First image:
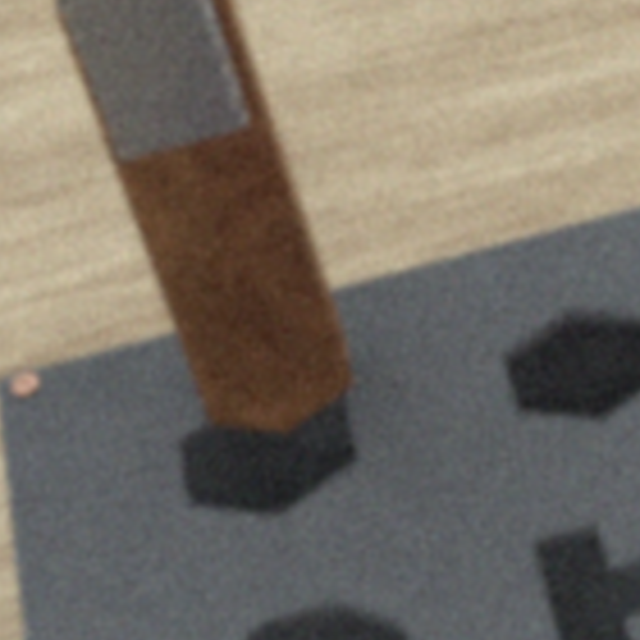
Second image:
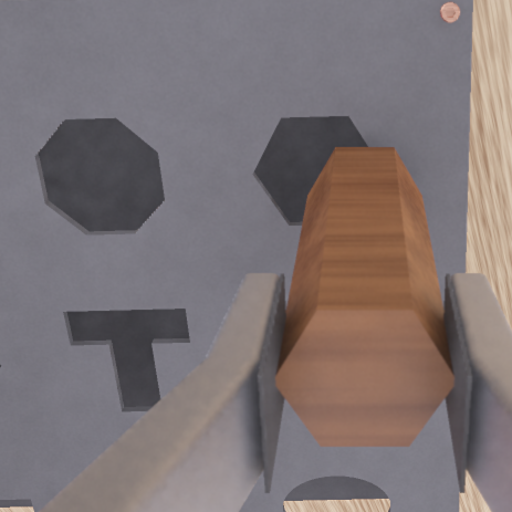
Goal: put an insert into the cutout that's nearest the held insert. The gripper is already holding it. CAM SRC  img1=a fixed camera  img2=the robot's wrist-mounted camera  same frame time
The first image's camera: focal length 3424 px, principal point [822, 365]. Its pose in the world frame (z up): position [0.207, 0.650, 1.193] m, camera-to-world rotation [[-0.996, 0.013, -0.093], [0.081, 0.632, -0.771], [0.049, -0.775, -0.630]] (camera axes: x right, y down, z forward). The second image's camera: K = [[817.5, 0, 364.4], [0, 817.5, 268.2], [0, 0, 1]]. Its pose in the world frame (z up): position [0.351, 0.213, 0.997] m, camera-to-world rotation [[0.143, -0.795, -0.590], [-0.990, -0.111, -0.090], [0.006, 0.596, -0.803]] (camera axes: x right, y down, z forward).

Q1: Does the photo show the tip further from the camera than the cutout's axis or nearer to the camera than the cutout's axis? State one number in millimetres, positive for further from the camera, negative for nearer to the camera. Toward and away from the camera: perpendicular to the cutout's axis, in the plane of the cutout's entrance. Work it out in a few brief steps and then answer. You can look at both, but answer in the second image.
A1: The second image: tip at [364, 195], cutout at [317, 172]
The first image: tip at [277, 377], cutout at [267, 450]
Let g be the gap along the axis, d the offset away from the second image's camera, and s the offset to the right in the second image
s ≈ 12.3 mm
In the second image it looks 3.8 mm out along the axis: 0.33 g + 0.94 d - 0.08 s = 3.8
In the first image it looks 11.3 mm out along the axis: 0.76 g - 0.12 d + 0.64 s = 11.3
Solving: g = 5.0 mm, d = 3.3 mm
Answer: 3.3

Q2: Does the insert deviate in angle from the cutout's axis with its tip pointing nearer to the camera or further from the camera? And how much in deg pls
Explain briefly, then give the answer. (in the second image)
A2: If it were straight, the insert would be seen about 21° from end-on
It's seen about 20° from end-on
Its back end leans 21 - 20 = 1° nearer to the camera, so its tip points further from the camera
Answer: further, 1°

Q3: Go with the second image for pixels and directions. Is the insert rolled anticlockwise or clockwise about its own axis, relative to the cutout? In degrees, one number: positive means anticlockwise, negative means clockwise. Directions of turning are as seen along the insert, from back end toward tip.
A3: -2

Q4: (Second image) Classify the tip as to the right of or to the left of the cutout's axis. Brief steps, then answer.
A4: Tip at [364, 195], cutout at [317, 172]
Gap along the axis ≈ 5.1 mm
Pushed straight in, it lands at [364, 188]
Its miss has a component of 48.0 px to the right
Scale that way ≈ 3.91 px/mm
Offset = 48.0 / 3.91 = 12.3 mm
Answer: right
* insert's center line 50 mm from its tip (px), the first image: [197, 148]
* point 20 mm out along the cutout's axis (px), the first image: [237, 362]
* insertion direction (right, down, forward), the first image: [0.13, 0.74, 0.66]
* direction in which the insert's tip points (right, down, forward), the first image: [0.15, 0.73, 0.66]
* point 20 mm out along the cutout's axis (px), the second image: [313, 200]
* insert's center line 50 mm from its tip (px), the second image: [364, 281]
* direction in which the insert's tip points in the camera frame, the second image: [0.00, -0.42, 0.91]
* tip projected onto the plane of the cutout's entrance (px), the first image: [285, 399]

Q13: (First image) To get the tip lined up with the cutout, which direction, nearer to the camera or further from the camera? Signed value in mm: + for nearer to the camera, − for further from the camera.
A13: 11.4

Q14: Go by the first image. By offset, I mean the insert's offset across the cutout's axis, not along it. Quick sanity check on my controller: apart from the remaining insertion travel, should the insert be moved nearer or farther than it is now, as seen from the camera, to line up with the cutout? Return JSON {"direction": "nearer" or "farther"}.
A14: {"direction": "nearer"}

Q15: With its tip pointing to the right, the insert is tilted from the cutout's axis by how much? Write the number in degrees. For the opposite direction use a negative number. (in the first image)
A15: 1

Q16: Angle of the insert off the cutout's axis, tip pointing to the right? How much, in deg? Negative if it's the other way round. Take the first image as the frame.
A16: 1

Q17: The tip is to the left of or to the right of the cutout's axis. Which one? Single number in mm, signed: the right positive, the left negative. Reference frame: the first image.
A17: 5.5

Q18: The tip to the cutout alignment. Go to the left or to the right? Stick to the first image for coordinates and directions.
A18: left
